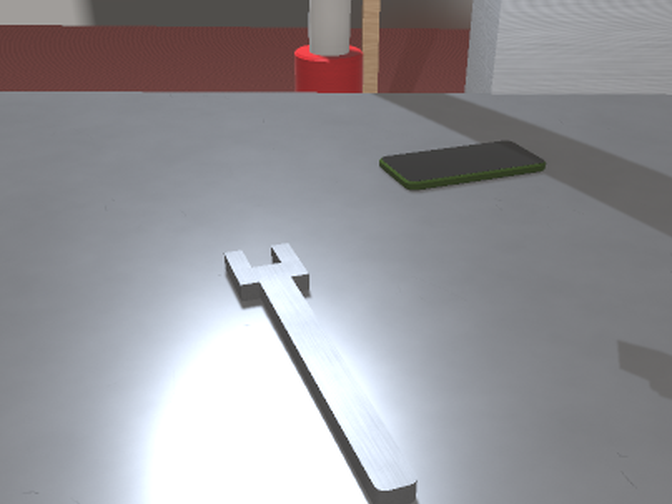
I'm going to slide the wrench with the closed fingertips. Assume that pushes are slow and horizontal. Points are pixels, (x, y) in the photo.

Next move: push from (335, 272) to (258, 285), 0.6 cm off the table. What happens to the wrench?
It slides, and turns counterclockwise by about 15° (seen from above).
